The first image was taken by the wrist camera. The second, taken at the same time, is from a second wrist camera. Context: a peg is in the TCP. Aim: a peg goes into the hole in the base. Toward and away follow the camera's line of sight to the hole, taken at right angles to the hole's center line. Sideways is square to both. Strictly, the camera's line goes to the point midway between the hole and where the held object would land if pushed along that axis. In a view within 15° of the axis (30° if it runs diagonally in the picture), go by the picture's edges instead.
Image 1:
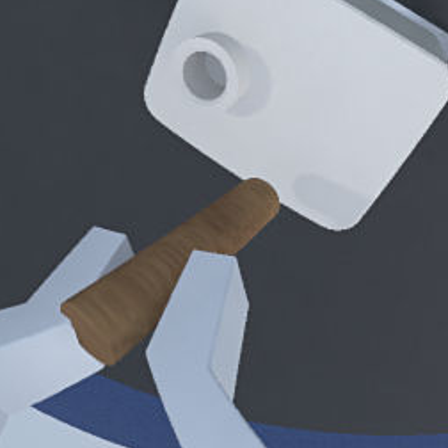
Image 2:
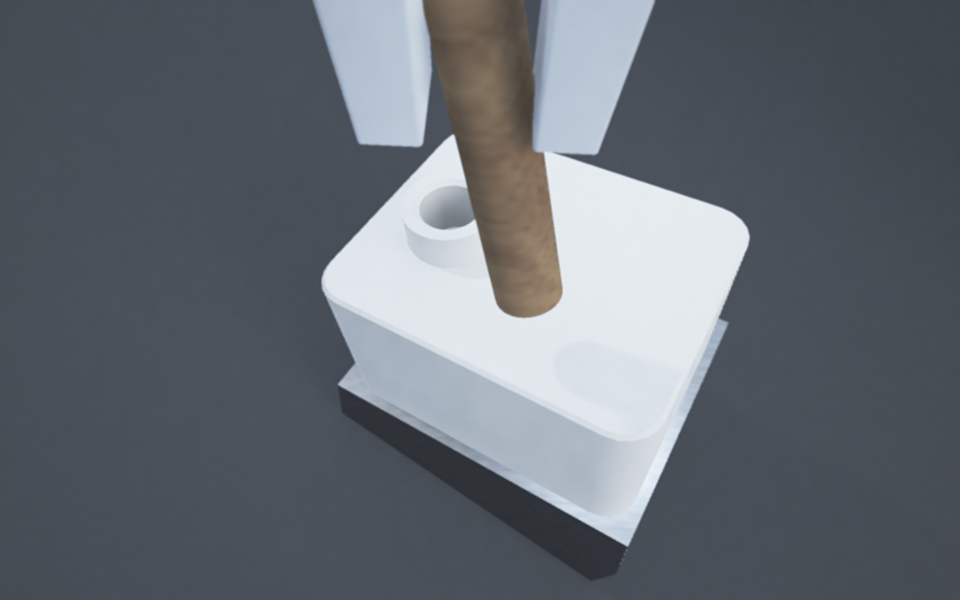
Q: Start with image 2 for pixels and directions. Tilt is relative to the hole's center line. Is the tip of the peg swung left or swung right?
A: It's swung right.

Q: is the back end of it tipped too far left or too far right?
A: left

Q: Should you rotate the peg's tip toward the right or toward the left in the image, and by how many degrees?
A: Toward the left, 6.3°

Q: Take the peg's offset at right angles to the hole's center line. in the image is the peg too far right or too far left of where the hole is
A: too far right

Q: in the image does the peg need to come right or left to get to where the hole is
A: left

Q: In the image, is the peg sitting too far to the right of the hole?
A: Yes

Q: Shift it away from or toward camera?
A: Away

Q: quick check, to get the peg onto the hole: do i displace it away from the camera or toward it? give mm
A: away from the camera, 33 mm

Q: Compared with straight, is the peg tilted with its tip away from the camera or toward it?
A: It's tilted with its tip toward the camera.

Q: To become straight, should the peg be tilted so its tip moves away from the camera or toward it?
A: It should be tilted so its tip moves away from the camera.
